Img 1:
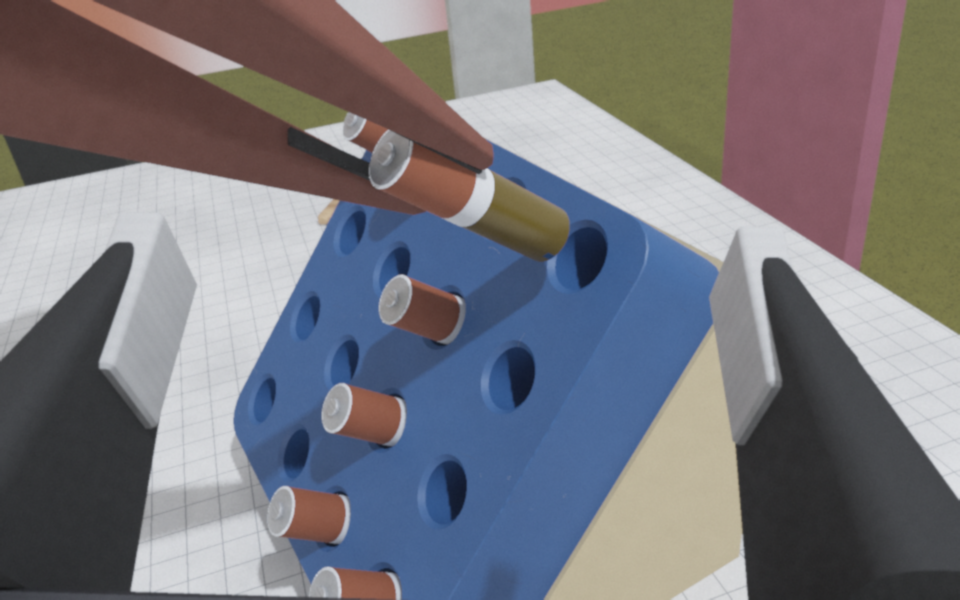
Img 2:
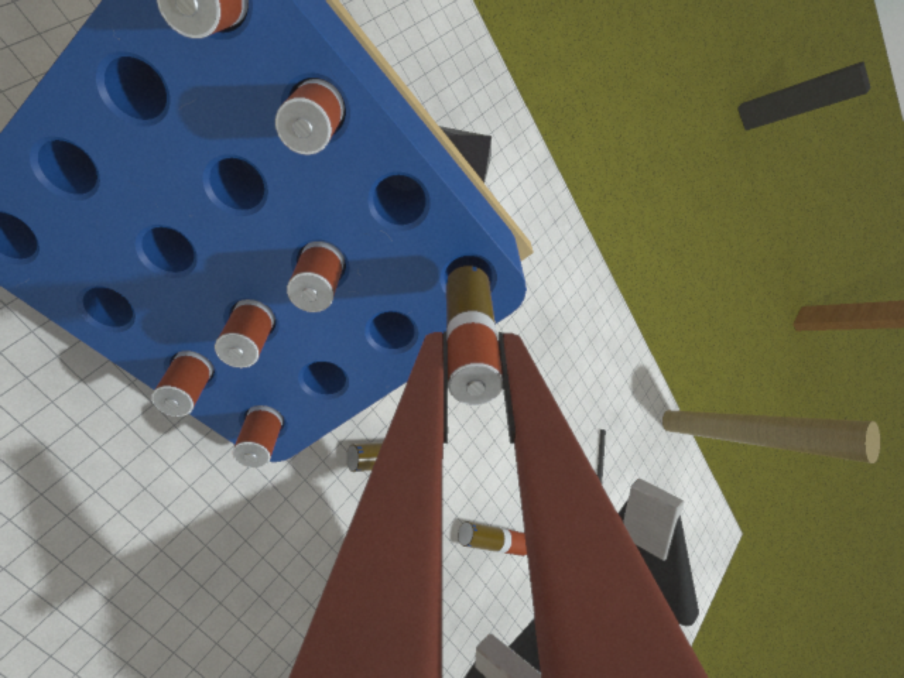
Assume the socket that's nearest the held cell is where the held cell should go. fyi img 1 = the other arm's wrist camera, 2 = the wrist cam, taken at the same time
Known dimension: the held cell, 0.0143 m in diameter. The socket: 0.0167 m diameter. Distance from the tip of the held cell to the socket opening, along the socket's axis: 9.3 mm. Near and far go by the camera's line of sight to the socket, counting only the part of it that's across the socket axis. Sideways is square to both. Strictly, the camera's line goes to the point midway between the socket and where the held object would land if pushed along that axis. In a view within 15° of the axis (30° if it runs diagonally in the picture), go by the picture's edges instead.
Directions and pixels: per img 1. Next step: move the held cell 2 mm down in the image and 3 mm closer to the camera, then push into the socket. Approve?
Yes. It's already straight, so go ahead.
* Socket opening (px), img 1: (576, 256)
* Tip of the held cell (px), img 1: (548, 234)
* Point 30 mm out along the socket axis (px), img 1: (491, 213)
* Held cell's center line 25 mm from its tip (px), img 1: (475, 198)
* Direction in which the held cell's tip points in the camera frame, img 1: [0.71, 0.27, 0.65]
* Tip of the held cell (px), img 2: (467, 284)
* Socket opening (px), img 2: (468, 279)
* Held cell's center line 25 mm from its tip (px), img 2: (471, 329)
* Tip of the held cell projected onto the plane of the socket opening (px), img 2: (466, 271)
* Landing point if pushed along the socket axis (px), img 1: (572, 247)

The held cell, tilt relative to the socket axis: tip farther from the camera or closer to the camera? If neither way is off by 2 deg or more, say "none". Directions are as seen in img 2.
none

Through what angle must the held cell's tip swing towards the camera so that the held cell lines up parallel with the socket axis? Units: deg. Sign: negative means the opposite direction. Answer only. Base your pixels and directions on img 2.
-1
